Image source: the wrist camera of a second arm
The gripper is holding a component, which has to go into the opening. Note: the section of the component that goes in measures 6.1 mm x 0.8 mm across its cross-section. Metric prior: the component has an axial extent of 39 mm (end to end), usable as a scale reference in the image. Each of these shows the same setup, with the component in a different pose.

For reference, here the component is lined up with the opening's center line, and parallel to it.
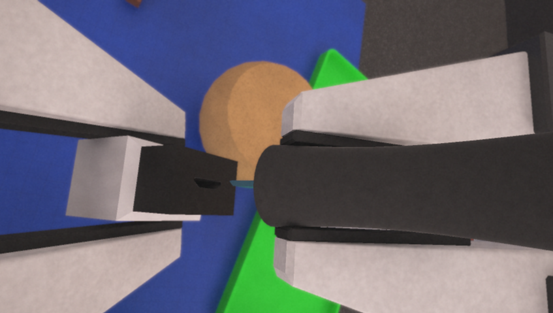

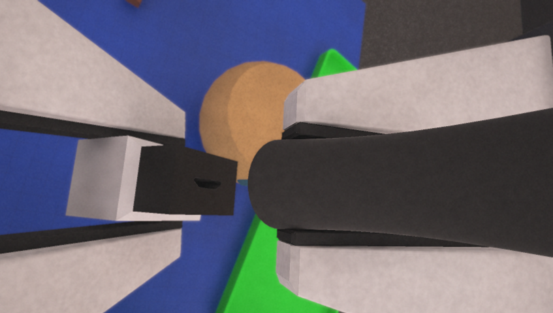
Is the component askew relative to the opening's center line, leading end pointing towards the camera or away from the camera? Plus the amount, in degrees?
15° away
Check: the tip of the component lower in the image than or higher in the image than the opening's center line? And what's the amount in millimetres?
0.1 mm higher
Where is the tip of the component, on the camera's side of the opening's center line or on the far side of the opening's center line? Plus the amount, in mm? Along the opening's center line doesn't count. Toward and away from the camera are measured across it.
1.4 mm to the camera's side
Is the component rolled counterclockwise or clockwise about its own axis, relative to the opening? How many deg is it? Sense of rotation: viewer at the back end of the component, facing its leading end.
1° counterclockwise

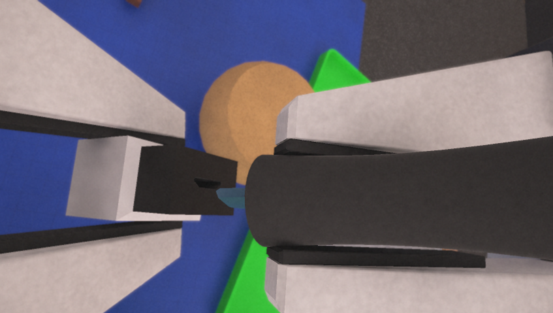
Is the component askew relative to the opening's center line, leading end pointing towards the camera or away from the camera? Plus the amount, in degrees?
5° towards
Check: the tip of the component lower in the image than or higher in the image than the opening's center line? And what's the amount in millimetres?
2.4 mm lower
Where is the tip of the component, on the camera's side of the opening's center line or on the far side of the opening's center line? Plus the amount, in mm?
4.8 mm to the camera's side
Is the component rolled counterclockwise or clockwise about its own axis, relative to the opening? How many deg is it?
21° clockwise

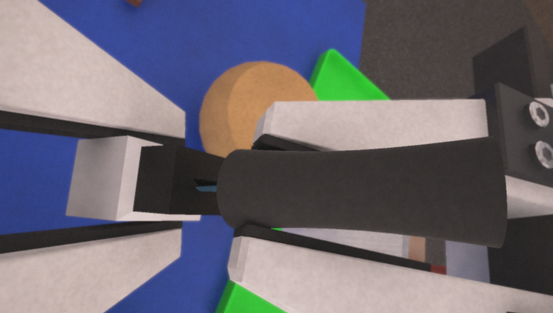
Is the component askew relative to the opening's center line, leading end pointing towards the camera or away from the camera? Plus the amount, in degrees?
3° towards
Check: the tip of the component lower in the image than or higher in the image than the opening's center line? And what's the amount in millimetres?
0.7 mm lower
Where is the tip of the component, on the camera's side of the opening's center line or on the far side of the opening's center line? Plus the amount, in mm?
1.6 mm to the camera's side
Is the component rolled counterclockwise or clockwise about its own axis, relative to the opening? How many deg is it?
8° counterclockwise

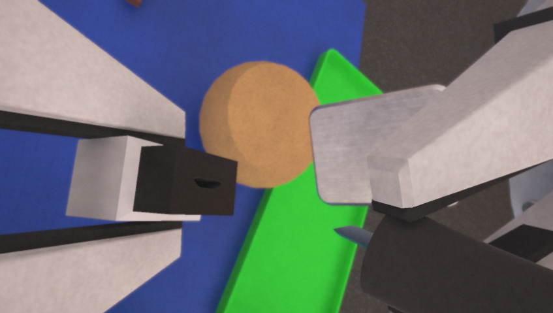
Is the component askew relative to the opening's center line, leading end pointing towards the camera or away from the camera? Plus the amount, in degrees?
12° away
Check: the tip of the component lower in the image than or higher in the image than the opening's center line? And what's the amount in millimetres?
5.7 mm lower
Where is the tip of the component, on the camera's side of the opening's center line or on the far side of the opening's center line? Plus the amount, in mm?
3.6 mm to the far side
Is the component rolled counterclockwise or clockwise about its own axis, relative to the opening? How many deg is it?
8° counterclockwise

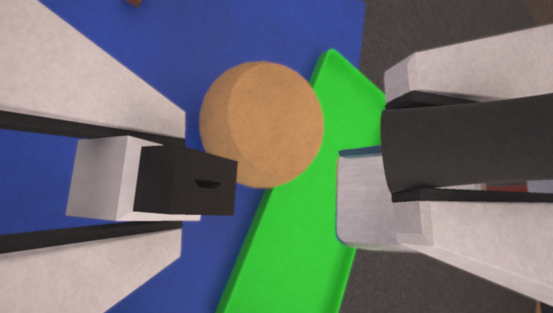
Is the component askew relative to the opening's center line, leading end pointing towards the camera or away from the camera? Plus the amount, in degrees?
2° towards
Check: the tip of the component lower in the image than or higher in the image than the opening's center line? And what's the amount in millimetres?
4.5 mm higher
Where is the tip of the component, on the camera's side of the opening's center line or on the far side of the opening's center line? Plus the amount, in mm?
6.4 mm to the far side
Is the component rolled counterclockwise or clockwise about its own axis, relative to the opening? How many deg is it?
3° counterclockwise

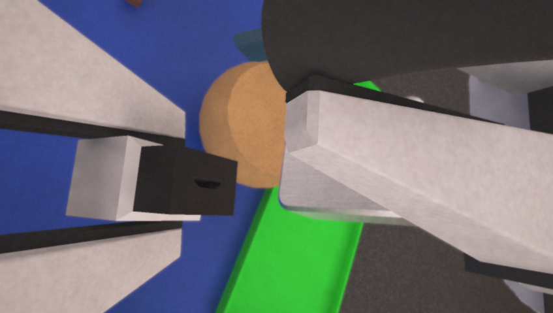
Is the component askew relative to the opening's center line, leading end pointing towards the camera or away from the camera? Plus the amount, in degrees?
2° away
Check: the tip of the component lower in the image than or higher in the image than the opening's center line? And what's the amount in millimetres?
18.4 mm higher
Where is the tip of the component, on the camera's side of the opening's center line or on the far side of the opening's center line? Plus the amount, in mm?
5.2 mm to the camera's side
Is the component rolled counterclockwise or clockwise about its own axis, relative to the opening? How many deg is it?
7° clockwise

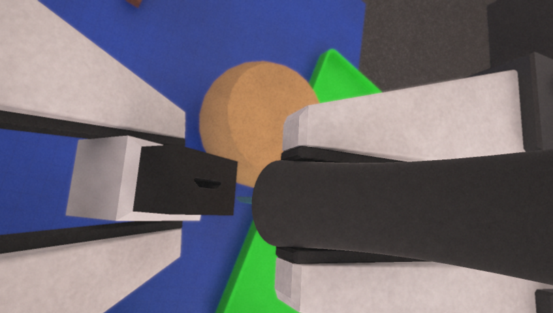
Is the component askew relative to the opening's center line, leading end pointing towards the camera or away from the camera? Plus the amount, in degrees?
10° away
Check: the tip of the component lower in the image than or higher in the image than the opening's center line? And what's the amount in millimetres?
2.5 mm lower
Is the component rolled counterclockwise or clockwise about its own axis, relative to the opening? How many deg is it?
3° clockwise
